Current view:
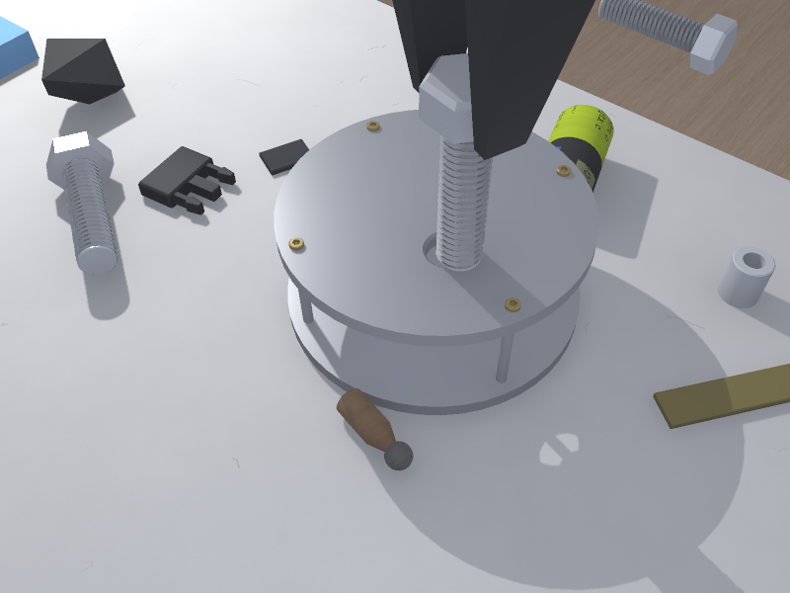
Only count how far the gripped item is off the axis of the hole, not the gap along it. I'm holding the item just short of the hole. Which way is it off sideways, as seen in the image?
Right.
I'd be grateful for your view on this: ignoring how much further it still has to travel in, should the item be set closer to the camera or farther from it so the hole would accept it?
farther
